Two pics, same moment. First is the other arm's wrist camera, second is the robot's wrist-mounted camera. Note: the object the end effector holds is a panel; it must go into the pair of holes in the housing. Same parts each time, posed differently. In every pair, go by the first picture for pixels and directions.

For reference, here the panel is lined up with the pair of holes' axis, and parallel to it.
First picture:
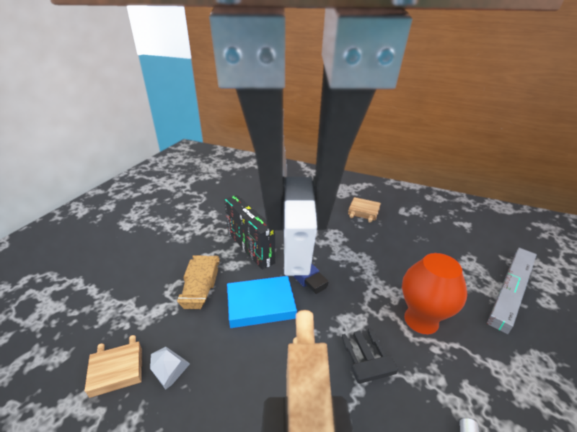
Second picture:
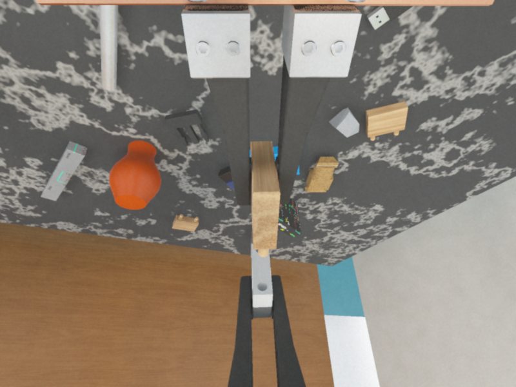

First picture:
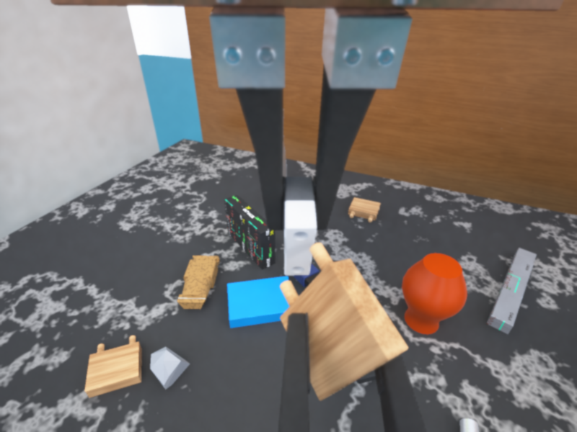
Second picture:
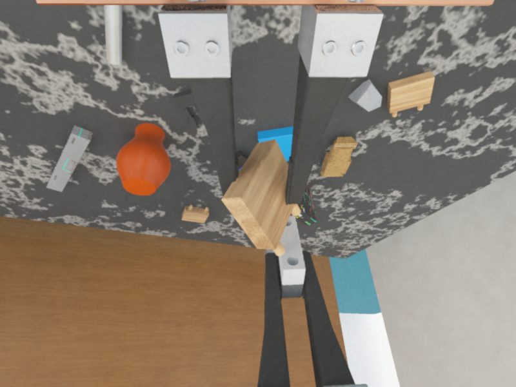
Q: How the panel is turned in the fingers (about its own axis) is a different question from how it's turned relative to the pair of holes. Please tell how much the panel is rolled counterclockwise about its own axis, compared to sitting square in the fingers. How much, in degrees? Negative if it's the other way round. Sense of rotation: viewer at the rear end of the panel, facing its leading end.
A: -28
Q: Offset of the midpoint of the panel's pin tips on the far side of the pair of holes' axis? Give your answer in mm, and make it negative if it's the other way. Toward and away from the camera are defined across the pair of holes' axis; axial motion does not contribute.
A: 3
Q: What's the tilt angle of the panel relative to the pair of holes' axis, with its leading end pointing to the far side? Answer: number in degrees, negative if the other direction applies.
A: -5
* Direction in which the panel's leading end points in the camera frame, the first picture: [-0.44, -0.76, 0.48]

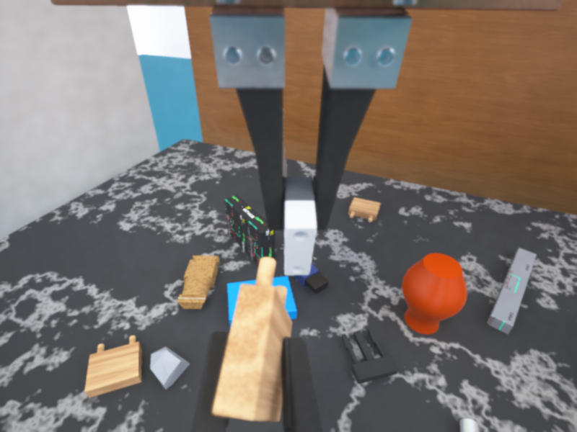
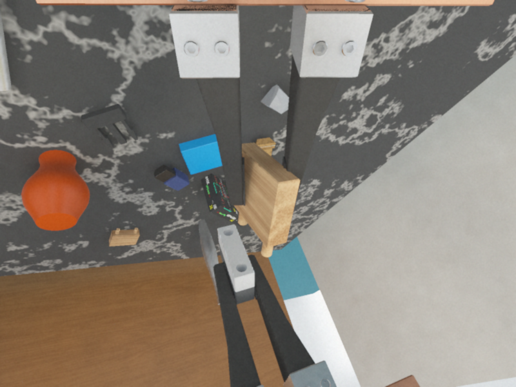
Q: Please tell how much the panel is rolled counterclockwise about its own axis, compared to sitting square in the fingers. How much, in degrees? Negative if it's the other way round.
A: 26
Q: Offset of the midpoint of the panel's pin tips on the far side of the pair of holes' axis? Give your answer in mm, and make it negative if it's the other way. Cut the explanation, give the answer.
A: -6
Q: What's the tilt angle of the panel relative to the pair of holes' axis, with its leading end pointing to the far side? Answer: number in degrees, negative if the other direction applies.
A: -6
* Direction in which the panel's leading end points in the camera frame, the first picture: [0.14, -0.85, 0.51]

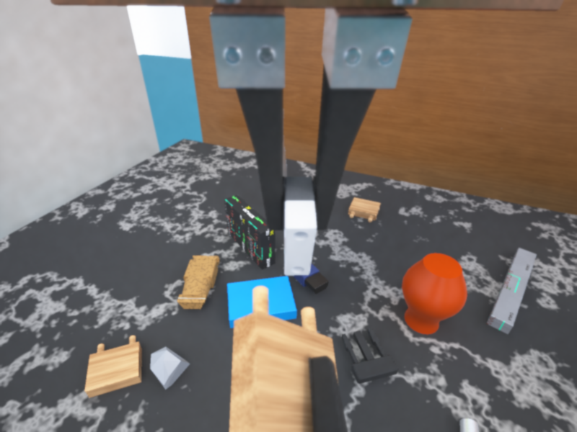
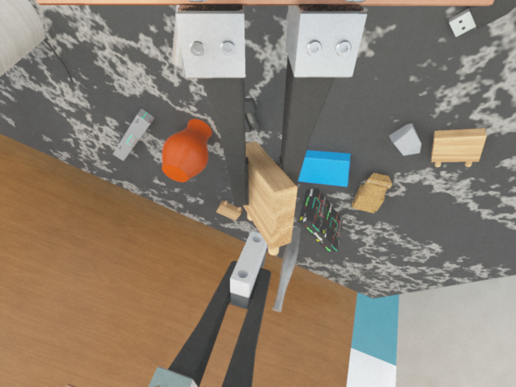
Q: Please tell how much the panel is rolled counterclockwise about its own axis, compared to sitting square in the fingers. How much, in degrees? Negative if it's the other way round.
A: 22
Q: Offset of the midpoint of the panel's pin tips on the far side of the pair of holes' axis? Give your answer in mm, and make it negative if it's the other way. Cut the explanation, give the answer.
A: 1
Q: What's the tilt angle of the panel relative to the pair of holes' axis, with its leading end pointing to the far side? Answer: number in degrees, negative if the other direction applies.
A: 1
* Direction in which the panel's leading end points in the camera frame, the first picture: [-0.06, -0.79, 0.61]

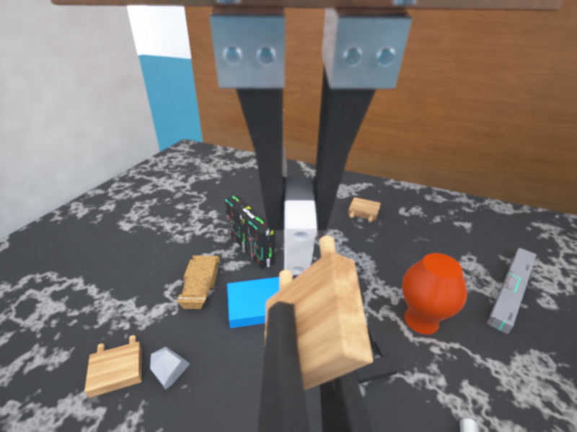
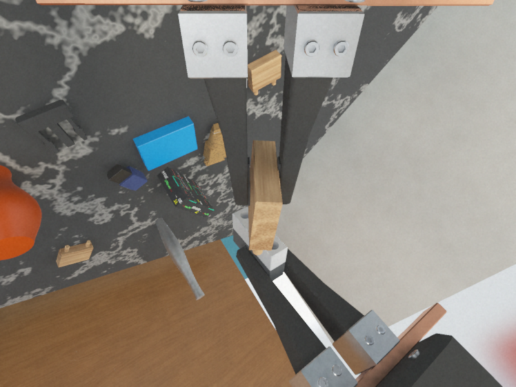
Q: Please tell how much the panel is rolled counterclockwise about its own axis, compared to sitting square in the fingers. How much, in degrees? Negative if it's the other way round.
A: 0
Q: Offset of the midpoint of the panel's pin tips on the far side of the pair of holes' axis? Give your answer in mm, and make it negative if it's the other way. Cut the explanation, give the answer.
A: -1
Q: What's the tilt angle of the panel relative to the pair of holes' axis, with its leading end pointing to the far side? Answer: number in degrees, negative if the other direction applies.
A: 6
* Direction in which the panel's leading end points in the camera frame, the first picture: [-0.02, -0.74, 0.68]
